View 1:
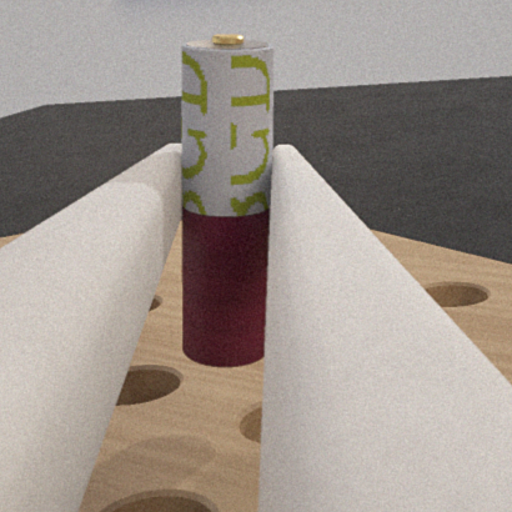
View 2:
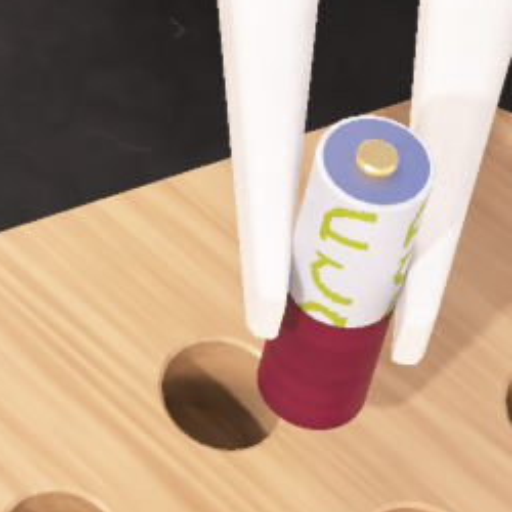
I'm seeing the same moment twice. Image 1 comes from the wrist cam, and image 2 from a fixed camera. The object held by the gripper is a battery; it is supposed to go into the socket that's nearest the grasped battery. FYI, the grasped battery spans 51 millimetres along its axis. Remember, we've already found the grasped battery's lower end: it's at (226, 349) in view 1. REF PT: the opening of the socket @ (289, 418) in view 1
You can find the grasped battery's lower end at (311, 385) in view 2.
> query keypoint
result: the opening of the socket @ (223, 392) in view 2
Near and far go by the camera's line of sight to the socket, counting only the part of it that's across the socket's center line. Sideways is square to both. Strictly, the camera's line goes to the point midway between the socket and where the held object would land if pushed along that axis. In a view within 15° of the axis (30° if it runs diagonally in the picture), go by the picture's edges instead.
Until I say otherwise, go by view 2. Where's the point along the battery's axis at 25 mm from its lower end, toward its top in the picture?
(342, 277)
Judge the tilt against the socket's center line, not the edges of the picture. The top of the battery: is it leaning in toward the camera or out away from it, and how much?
Out away from the camera, 2.4 degrees
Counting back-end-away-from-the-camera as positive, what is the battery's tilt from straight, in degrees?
2.4 degrees
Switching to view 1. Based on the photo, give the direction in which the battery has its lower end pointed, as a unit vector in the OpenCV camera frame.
[-0.01, 0.99, 0.14]
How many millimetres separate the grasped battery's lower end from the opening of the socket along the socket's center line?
11.3 mm
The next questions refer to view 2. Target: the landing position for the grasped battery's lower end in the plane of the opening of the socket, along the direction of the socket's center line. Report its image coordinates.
(291, 424)
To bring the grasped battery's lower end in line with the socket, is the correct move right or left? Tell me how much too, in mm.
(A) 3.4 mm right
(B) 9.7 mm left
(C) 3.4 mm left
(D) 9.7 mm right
B
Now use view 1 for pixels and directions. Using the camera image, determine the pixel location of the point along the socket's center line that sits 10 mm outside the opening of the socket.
(285, 358)
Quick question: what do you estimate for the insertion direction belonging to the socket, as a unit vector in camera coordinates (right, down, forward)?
[0.07, 0.99, 0.07]
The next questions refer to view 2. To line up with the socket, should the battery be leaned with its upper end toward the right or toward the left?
Its upper end should be leaned toward the right.
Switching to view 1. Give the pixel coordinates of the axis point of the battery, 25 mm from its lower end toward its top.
(227, 200)
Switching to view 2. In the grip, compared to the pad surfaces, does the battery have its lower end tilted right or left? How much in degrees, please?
0.0 degrees
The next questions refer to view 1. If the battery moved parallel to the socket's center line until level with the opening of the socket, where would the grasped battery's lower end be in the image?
(231, 416)
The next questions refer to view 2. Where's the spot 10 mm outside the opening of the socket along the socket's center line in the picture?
(239, 357)
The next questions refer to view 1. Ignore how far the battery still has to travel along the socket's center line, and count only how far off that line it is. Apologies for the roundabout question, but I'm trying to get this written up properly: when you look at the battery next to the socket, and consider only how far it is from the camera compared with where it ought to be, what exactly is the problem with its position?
It's too far from the camera
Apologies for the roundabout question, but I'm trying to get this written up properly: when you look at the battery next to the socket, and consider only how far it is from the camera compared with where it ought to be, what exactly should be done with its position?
Move it closer to the camera
